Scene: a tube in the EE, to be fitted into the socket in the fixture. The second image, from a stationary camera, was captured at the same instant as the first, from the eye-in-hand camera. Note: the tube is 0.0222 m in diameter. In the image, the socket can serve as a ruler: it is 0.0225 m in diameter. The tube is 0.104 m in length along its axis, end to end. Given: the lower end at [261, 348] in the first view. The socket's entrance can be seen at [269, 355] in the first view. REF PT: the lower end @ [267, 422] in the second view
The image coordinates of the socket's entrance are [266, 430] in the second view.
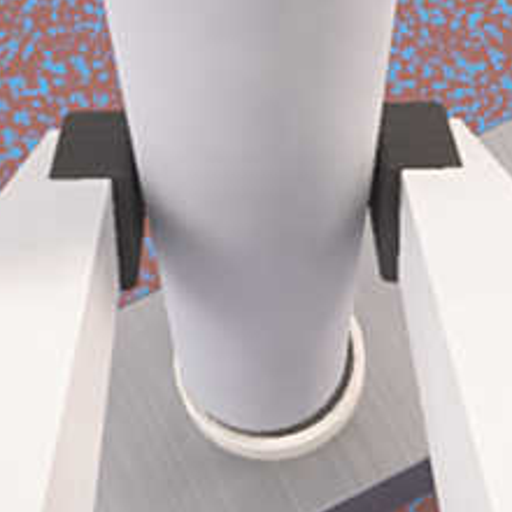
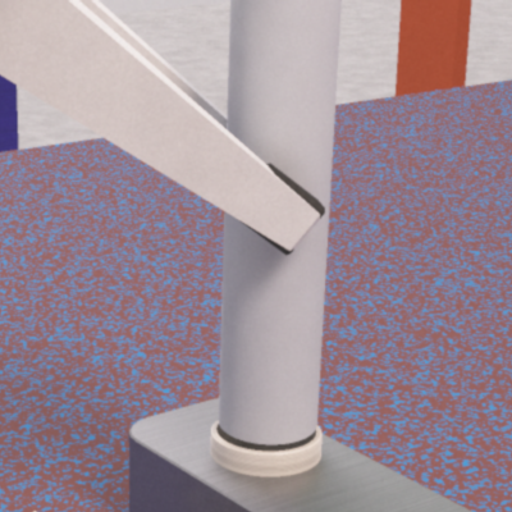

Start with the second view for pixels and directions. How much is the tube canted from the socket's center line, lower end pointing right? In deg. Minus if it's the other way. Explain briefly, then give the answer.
Lower end at [267, 422]
50 mm back along its center line: [276, 212]
If it were straight, that would be at [274, 208]
The difference has a component of 1.9 px right
At about 4.71 px/mm, that's 1.9 / 4.71 = 0.4 mm
Its top leans asin(0.4 / 50) = 0° that way
Final answer: 0
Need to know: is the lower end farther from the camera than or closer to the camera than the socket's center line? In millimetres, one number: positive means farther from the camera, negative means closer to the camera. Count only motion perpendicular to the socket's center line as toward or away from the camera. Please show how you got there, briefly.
The second view: lower end at [267, 422], socket at [266, 430]
The first view: lower end at [261, 348], socket at [269, 355]
Let g be the gap along the axis, d the offset away from the second view's camera, and s the offset to the right in the second view
s ≈ 0.2 mm
In the second view it looks 1.8 mm out along the axis: 0.91 g + 0.41 d = 1.8
In the first view it looks -0.8 mm across the axis (right is positive): -0.93 d + 0.37 s = -0.8
Solving: g = 1.6 mm, d = 0.9 mm
Final answer: 0.9
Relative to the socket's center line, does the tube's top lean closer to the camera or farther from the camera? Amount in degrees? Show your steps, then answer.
Lower end at [267, 422]
50 mm back along its center line: [276, 212]
If it were straight, that would be at [274, 208]
The difference has a component of 3.0 px closer to the camera
At about 1.32 px/mm, that's 3.0 / 1.32 = 2.3 mm
Its top leans asin(2.3 / 50) = 3° that way, so its lower end points farther from the camera
Final answer: 3 degrees closer
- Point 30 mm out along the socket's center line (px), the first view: [255, 271]
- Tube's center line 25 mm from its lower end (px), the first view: [259, 279]
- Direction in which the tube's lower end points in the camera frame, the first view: [0.00, 0.37, 0.93]
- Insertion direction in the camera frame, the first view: [0.04, 0.37, 0.93]
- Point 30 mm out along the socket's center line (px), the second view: [270, 305]
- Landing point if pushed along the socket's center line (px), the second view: [267, 428]
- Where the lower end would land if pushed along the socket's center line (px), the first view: [262, 352]
